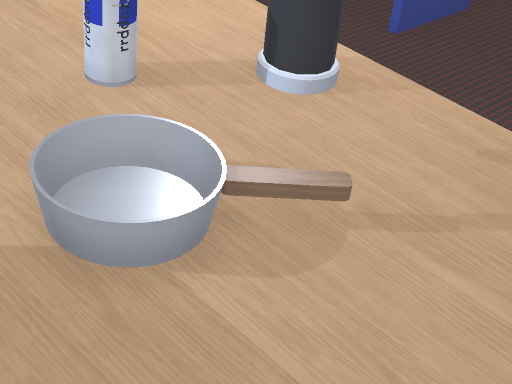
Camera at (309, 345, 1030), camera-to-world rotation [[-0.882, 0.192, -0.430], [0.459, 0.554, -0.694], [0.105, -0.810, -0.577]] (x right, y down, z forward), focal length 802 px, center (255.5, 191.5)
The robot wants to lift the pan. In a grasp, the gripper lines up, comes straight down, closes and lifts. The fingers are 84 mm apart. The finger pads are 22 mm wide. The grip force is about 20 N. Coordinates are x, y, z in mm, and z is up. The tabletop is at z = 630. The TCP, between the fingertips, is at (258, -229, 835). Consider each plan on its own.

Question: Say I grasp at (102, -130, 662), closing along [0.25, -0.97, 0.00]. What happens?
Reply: A finger hits the pan on the way in.

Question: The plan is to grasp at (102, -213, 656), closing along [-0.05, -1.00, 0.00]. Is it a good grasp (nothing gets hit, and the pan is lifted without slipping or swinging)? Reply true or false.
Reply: false

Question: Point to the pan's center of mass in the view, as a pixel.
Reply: (137, 196)
